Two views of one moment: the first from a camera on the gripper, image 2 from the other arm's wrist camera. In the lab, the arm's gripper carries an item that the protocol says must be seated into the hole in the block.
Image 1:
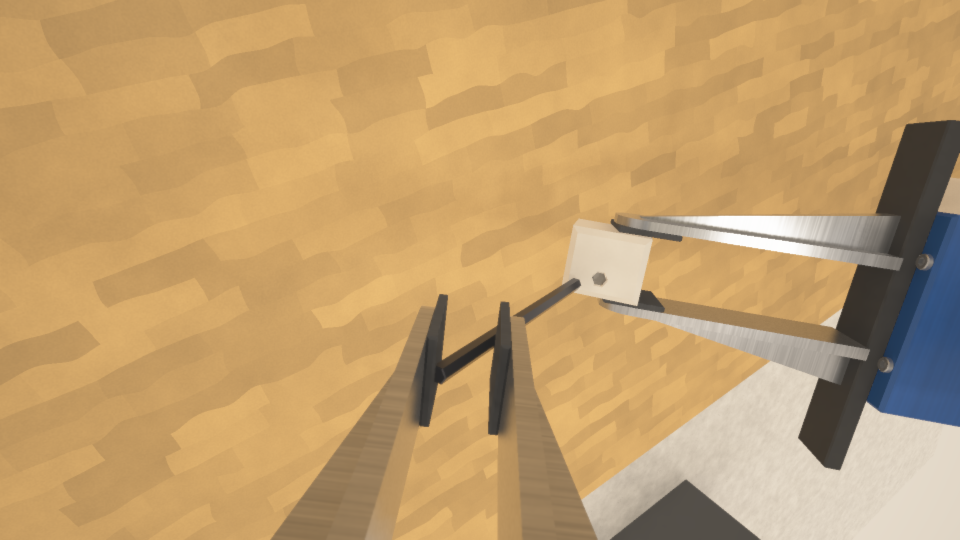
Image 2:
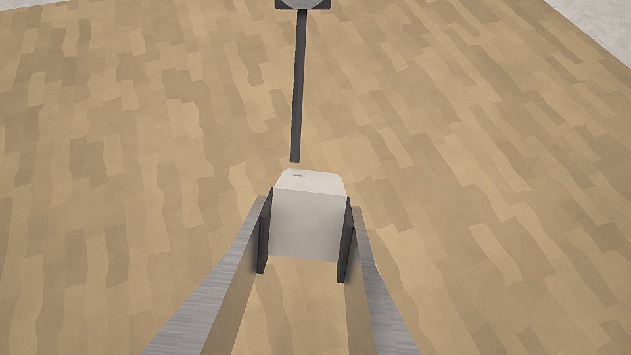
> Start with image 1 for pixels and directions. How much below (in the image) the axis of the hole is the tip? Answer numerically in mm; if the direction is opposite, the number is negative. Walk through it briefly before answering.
Tip at (575, 283), hole at (599, 279)
Gap along the axis ≈ 2.6 mm
Pushed straight in, it lands at (576, 281)
Its miss has a component of 4.0 px down in the image
Scale that way ≈ 2.98 px/mm
Offset = 4.0 / 2.98 = 1.3 mm
Answer: 1.3
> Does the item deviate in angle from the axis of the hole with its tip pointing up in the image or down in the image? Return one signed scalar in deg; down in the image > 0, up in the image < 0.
-2
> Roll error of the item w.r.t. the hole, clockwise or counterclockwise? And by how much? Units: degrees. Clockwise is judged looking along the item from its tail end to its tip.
Counterclockwise, 1 deg
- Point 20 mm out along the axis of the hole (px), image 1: (596, 294)
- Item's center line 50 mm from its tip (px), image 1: (502, 331)
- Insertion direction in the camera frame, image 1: [0.28, -0.20, 0.94]
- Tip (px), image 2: (294, 162)
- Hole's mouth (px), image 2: (299, 174)
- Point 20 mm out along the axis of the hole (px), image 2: (305, 115)
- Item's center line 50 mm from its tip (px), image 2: (301, 26)
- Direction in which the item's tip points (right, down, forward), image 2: [-0.05, 1.00, -0.04]
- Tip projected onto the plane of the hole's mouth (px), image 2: (293, 170)
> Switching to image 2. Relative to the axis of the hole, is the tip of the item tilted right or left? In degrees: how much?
Right, 3 deg
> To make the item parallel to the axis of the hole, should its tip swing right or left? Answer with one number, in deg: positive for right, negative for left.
-3
